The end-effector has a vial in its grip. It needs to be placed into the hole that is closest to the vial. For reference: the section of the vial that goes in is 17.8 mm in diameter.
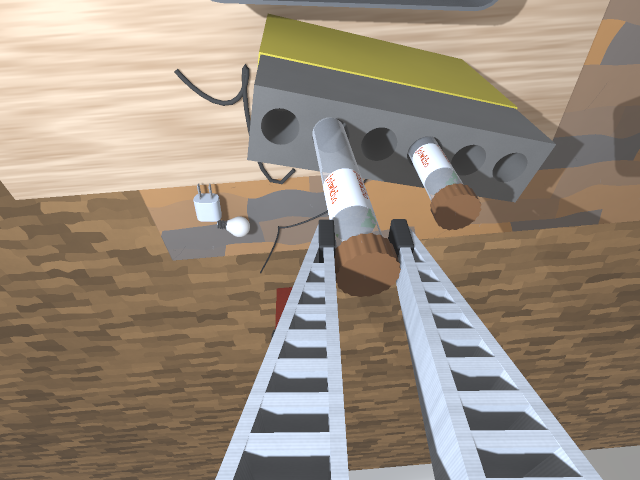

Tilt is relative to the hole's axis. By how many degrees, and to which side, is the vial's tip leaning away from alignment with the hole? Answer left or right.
2.8 degrees, left
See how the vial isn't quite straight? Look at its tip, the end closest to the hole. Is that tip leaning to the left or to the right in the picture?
Left
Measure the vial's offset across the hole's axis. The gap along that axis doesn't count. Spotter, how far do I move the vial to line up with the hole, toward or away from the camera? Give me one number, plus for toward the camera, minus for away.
-5.9 mm
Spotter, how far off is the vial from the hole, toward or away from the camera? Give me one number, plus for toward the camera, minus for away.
+5.9 mm
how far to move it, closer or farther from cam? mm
farther, 5.9 mm
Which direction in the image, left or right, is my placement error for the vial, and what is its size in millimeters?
Left, 1.1 mm
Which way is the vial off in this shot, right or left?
It's off to the left.
